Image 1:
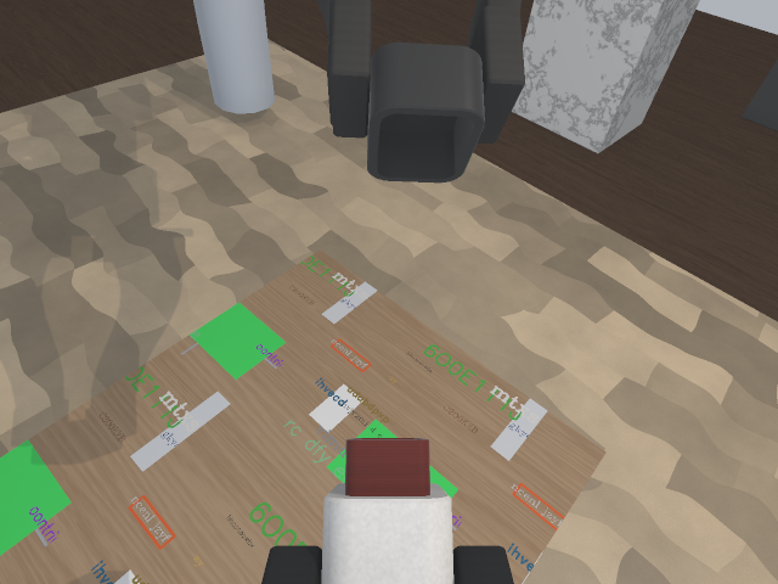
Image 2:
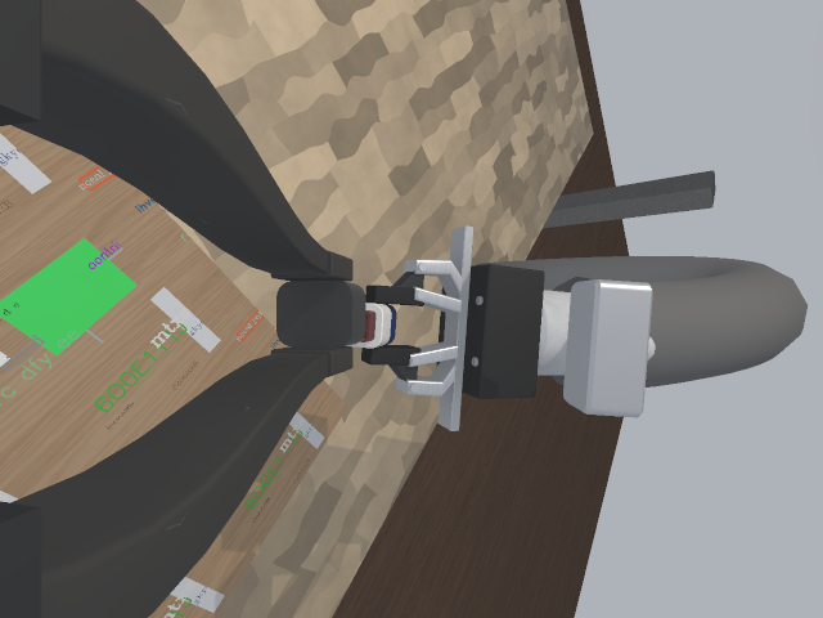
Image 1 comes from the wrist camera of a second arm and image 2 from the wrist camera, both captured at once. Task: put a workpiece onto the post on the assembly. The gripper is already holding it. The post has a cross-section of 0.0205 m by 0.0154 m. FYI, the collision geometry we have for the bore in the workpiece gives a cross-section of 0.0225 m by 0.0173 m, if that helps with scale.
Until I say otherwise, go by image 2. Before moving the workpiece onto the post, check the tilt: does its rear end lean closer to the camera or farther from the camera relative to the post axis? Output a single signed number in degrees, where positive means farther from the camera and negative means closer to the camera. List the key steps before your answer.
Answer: Leading end at (330,313)
10 mm back along its center line: (317,313)
If it were straight, that would be at (318,314)
The difference has a component of 0.0 px farther from the camera
At about 2.81 px/mm, that's 0.0 / 2.81 = 0.0 mm
Its rear end leans asin(0.0 / 10) = 0° that way
So: 0

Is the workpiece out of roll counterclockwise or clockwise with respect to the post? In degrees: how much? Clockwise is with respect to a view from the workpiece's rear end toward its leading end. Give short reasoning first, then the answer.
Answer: Across its leading end, its midline runs from (330,283) to (330,344)
Matched to the post, that would run from (332,283) to (328,344)
So it's rolled about 4° counterclockwise
So: Counterclockwise, 4°

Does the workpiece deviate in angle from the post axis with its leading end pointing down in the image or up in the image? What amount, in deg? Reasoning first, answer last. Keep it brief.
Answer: Leading end at (330,313)
10 mm back along its center line: (317,313)
If it were straight, that would be at (318,314)
The difference has a component of 0.1 px up in the image
At about 3.05 px/mm, that's 0.1 / 3.05 = 0.0 mm
Its rear end leans asin(0.0 / 10) = 0° that way
So: 0°

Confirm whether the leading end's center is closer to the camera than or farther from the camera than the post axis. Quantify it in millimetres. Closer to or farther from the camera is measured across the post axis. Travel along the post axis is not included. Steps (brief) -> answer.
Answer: Image 2: leading end at (330,313), post at (349,325)
Image 1: leading end at (421,150), post at (387,439)
Let g be the gap along the axis, d the offset away from image 2's camera, and s the offset downward in image 2
s ≈ -5.0 mm
In image 2 it looks 6.3 mm out along the axis: 0.36 g + 0.93 d + 0.03 s = 6.3
In image 1 it looks 55.6 mm out along the axis: 1.0 g + 0.02 d = 55.6
Solving: g = 55.9 mm, d = -14.7 mm
So: Closer, 14.7 mm
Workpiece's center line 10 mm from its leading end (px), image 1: (420,106)
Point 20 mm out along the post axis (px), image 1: (387,340)
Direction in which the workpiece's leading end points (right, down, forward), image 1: [0.00, 0.97, -0.24]
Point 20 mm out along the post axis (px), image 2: (333,326)
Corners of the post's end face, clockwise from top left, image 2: (330,308), (370,310), (368,342), (328,339)
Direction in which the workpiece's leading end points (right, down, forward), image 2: [0.24, 0.00, 0.97]
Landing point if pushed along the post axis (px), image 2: (377,313)
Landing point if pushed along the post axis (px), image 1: (426,440)

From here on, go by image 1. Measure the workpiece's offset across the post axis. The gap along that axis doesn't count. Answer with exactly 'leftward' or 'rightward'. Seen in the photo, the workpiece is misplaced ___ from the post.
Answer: rightward

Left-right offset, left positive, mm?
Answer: -7.2 mm
